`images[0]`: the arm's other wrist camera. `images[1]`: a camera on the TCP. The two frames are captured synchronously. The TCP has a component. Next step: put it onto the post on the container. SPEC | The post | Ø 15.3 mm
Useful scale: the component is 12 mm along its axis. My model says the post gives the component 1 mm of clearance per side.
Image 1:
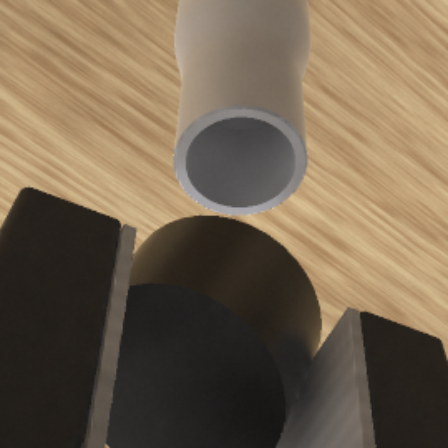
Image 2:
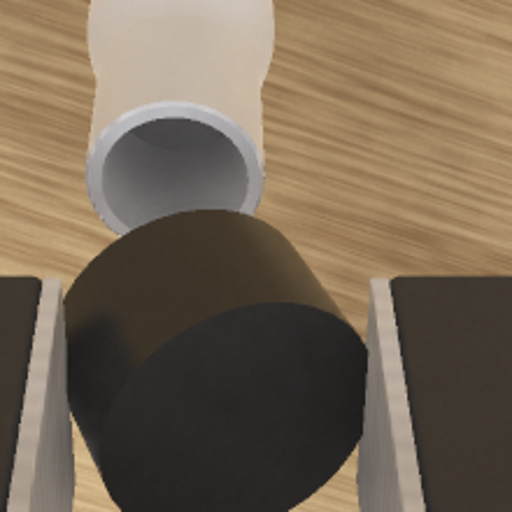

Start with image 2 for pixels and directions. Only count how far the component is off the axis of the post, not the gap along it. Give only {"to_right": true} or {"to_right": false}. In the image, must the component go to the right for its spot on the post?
{"to_right": false}
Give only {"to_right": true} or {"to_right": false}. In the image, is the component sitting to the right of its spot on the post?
{"to_right": true}
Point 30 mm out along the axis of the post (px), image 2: (165, 413)
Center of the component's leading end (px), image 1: (223, 307)
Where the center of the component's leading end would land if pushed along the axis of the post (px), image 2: (185, 167)
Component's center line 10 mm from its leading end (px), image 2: (230, 407)
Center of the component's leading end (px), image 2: (181, 323)
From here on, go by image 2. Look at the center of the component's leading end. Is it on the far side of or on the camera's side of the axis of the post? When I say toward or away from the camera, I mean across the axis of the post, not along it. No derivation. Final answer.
Camera's side
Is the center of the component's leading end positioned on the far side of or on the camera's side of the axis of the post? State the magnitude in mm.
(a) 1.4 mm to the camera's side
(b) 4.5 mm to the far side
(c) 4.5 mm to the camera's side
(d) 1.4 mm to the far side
a
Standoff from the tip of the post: 21.6 mm
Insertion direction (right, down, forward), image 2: [0.00, -0.57, 0.82]
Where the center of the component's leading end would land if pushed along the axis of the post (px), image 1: (227, 169)
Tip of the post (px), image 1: (240, 163)
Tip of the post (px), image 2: (174, 181)
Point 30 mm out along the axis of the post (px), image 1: (236, 368)
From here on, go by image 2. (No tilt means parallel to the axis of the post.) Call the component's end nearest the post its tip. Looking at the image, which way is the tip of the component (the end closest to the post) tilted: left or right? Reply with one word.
left
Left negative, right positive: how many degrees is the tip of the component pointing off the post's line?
-20.6°
